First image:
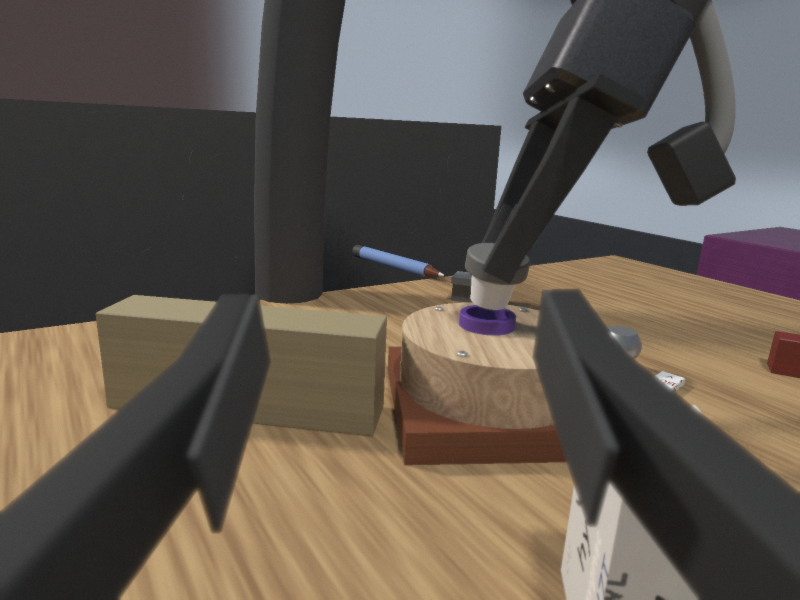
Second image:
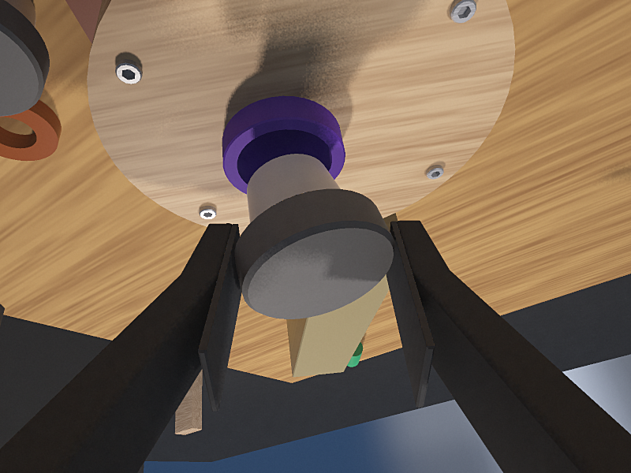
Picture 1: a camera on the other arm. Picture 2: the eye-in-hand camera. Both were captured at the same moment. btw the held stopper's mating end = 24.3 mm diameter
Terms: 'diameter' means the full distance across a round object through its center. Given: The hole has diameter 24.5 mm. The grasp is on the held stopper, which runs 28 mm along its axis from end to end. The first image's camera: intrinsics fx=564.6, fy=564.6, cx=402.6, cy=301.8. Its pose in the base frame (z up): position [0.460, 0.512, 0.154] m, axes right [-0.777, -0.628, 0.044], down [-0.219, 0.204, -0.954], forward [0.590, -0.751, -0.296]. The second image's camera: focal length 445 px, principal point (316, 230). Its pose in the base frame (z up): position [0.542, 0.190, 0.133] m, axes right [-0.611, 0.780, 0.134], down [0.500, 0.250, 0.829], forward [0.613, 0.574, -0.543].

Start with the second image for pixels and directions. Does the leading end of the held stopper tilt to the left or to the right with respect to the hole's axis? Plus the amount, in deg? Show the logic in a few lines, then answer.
Leading end at (288, 186)
20 mm back along its center line: (311, 248)
If it were straight, that would be at (296, 255)
The difference has a component of 15.4 px to the right
At about 4.49 px/mm, that's 15.4 / 4.49 = 3.4 mm
Its back end leans asin(3.4 / 20) = 10° that way, so its leading end points to the left
Answer: left, 10°
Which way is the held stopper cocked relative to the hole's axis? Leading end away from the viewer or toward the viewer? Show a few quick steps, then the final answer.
If it were straight, the held stopper would be seen about 51° from end-on
It's seen about 47° from end-on
Its back end leans 51 - 47 = 4° toward the viewer, so its leading end points away from the viewer
Answer: away
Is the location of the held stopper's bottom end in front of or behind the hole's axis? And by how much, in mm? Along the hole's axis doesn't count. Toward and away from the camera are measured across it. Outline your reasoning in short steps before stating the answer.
The second image: leading end at (288, 186), hole at (285, 164)
The first image: leading end at (489, 300), hole at (487, 313)
Let g be the gap along the axis, d the offset away from the second image's camera, and s the offset to the right in the second image
s ≈ 0.0 mm
In the second image it looks 5.4 mm out along the axis: 0.75 g + 0.67 d = 5.4
In the first image it looks -0.1 mm across the axis (right is positive): -0.98 d + 0.18 s = -0.1
Solving: g = 7.1 mm, d = 0.1 mm
Answer: behind, 0.1 mm
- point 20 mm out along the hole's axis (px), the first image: (491, 278)
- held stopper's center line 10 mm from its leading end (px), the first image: (492, 284)
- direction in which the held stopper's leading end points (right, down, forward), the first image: [-0.13, 0.88, 0.45]
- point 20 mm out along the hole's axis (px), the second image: (293, 229)
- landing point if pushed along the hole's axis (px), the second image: (285, 164)
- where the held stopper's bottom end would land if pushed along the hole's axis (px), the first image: (487, 313)
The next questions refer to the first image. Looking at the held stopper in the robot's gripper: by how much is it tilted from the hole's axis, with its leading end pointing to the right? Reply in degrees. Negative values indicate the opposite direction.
-6
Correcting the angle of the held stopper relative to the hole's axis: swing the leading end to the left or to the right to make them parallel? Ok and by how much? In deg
right, 6°
